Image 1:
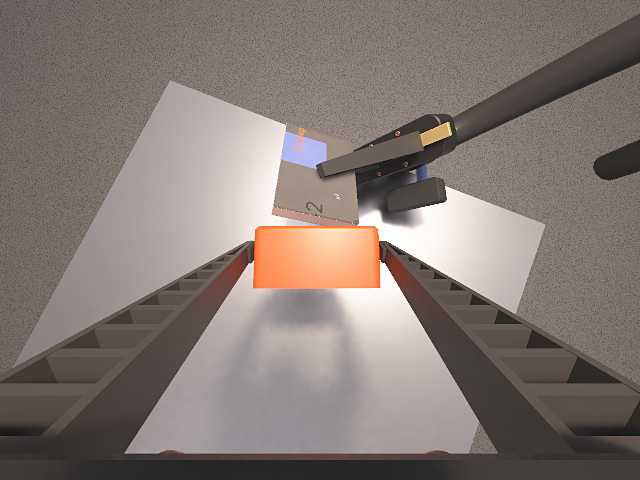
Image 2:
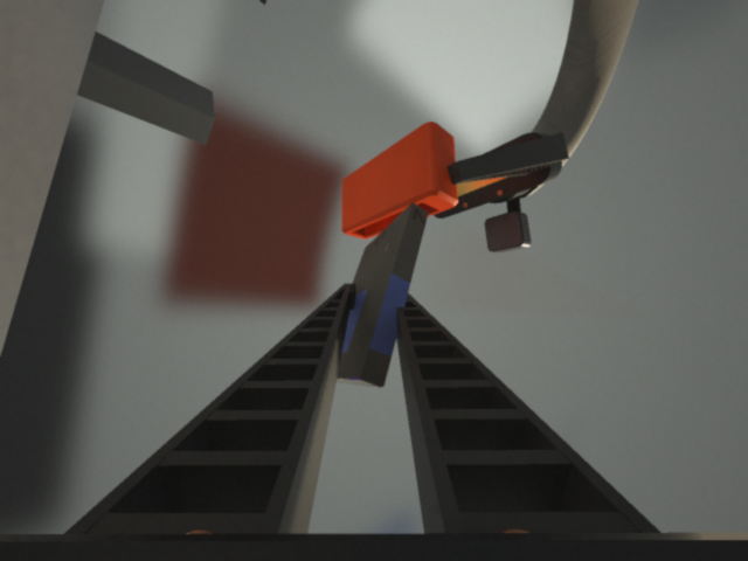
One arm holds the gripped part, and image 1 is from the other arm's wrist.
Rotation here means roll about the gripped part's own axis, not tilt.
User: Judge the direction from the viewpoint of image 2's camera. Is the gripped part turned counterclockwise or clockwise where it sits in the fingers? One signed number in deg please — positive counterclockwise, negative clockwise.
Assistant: -27
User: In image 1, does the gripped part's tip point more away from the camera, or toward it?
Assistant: toward
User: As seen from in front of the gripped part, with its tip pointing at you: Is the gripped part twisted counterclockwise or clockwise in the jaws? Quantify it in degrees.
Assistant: counterclockwise, 27°
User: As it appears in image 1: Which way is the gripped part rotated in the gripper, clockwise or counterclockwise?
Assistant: counterclockwise
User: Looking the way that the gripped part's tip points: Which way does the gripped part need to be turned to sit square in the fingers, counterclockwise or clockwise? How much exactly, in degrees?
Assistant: counterclockwise, 27°
